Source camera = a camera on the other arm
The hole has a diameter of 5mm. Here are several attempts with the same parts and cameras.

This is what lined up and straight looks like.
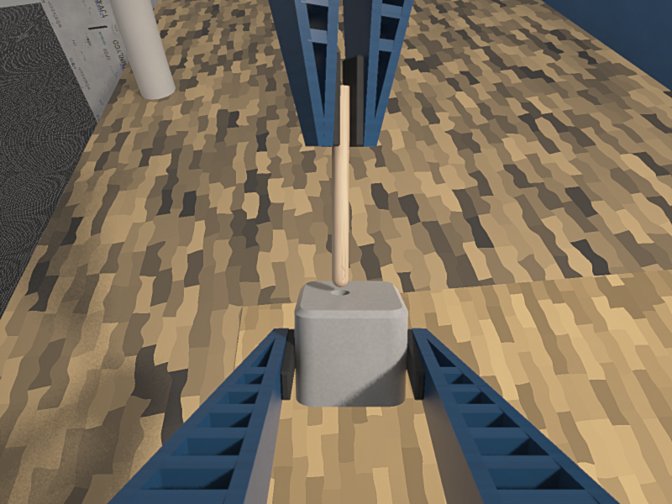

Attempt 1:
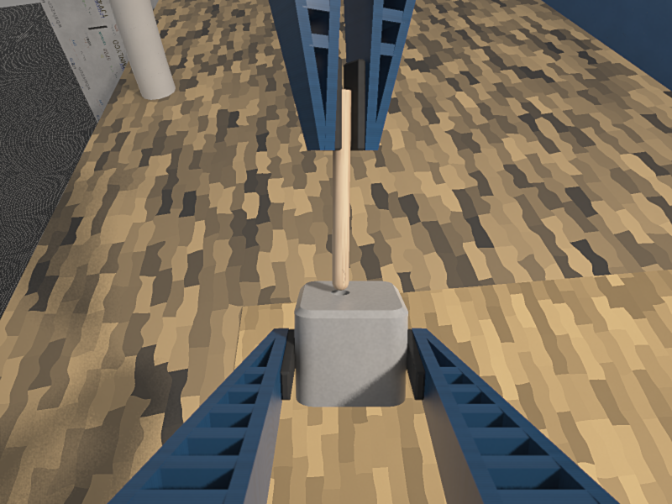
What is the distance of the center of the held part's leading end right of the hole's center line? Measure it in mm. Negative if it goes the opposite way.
0.1
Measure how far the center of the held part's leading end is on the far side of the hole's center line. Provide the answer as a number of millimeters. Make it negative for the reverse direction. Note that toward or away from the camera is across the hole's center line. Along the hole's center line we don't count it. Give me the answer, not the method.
0.0
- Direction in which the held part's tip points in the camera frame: [-0.01, 0.98, 0.19]

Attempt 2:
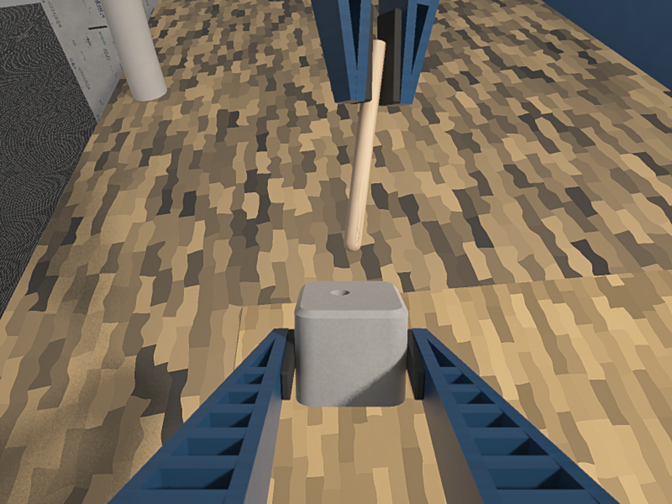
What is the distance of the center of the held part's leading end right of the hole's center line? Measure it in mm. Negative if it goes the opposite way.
2.8
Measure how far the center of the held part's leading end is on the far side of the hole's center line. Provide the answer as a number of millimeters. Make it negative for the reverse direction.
-5.7
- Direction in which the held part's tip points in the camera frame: [-0.12, 0.99, 0.08]

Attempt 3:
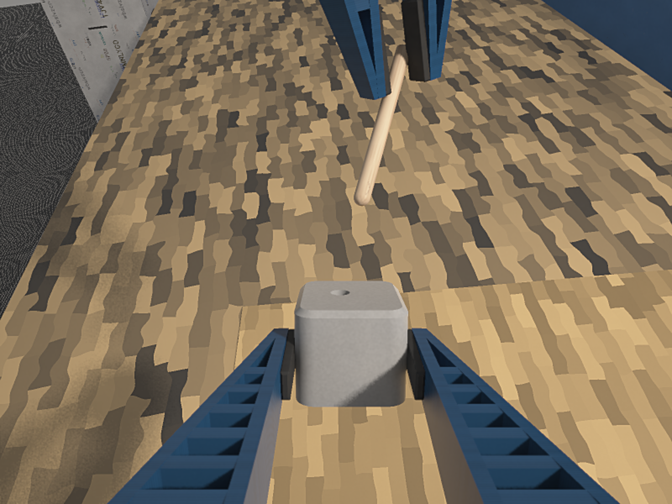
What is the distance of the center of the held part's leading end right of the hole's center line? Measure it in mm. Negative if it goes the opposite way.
4.9
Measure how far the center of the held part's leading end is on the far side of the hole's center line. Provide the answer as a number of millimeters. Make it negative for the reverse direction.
3.7
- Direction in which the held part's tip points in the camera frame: [-0.27, 0.92, -0.27]

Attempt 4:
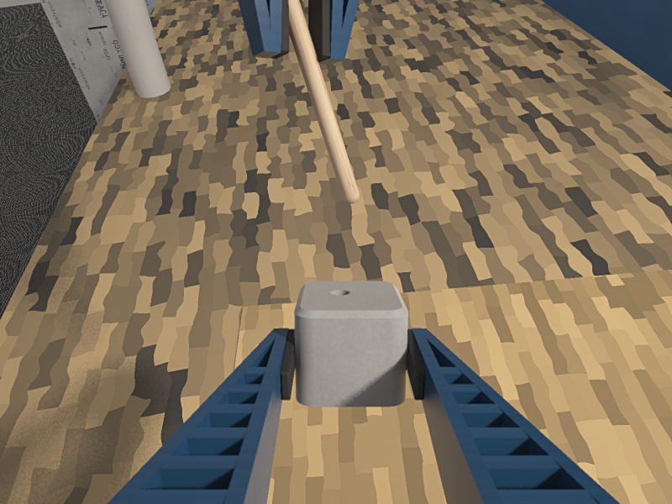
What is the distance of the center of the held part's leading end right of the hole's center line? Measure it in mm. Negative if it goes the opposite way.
3.3
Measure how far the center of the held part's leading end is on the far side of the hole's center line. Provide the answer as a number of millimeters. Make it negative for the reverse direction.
1.5
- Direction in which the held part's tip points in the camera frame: [0.31, 0.89, 0.35]

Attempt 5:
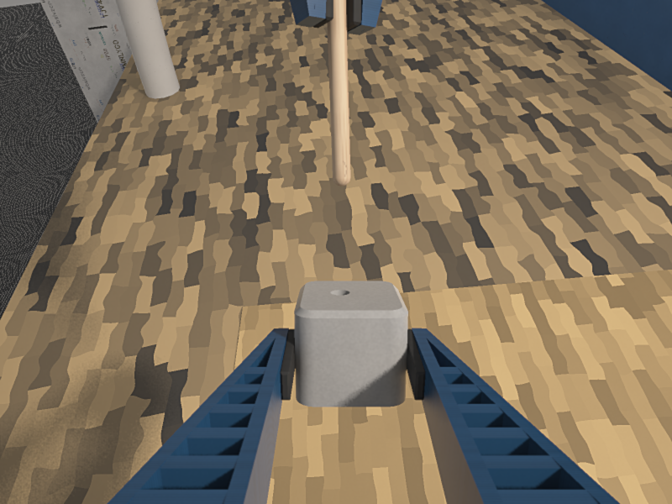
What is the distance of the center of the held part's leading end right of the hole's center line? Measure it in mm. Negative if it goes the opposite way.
0.4
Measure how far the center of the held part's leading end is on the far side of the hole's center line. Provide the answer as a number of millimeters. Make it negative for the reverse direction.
-3.8
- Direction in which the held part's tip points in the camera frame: [0.03, 0.97, 0.23]

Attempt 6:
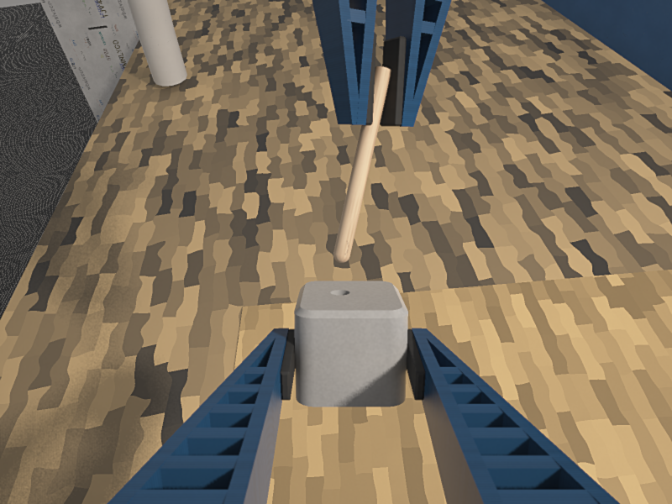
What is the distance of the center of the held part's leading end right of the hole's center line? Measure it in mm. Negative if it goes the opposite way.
-0.1
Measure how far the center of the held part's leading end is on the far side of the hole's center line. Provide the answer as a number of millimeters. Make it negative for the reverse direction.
0.3
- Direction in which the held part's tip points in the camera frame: [-0.21, 0.97, 0.08]

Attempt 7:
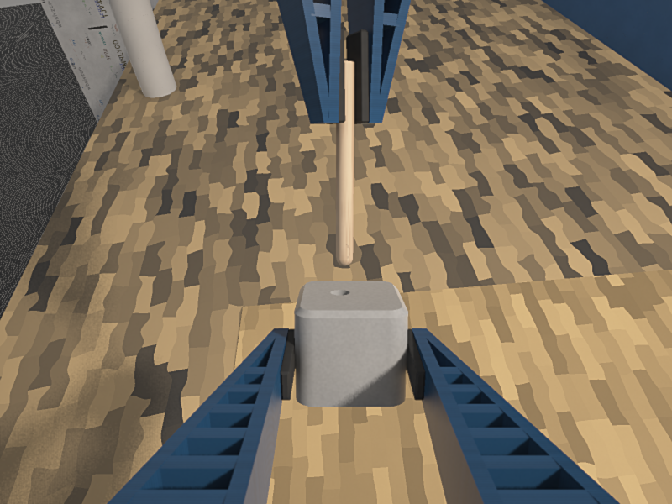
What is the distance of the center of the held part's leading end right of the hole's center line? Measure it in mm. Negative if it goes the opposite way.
1.1
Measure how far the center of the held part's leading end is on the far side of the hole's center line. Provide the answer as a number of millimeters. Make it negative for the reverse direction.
0.7
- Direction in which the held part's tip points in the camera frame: [0.00, 0.98, 0.20]
